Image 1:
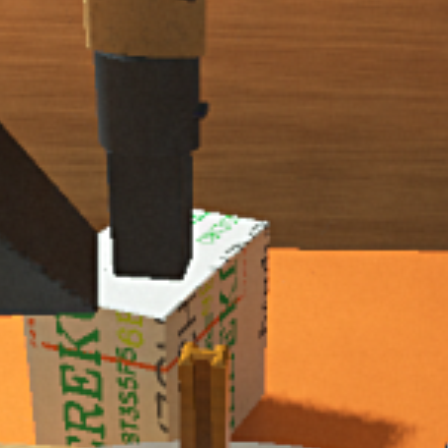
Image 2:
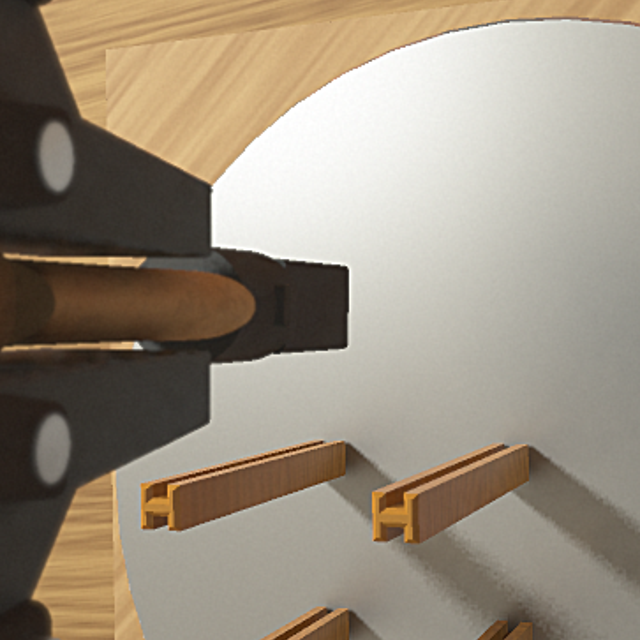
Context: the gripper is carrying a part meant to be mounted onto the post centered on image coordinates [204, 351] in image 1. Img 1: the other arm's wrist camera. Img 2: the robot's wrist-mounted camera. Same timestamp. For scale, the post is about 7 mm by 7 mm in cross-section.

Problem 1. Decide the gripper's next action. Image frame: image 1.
Roll the part 2° anticlockwise, as seen from its rear end. Move the part 7.7 mm to the right and 31.2 mm nearer to the camera. Then push it straight on.

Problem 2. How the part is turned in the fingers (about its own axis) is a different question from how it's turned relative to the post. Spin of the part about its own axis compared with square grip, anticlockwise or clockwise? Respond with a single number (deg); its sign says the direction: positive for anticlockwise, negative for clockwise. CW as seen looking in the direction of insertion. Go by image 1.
0
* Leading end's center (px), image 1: (153,266)
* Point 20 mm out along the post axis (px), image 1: (203,219)
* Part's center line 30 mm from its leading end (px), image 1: (147,78)
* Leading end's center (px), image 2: (311,306)
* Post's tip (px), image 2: (393,518)
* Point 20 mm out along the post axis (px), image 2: (335,546)
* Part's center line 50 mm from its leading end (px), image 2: (99,303)
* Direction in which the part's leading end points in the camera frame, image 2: [0.35, 0.01, 0.94]
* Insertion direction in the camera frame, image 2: [0.35, 0.01, 0.94]
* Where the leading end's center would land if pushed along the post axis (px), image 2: (313,306)
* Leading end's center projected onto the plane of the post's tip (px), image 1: (153,269)

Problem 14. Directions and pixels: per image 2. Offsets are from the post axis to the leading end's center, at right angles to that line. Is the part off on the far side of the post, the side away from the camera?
Yes

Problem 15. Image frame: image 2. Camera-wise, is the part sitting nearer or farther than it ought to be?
farther
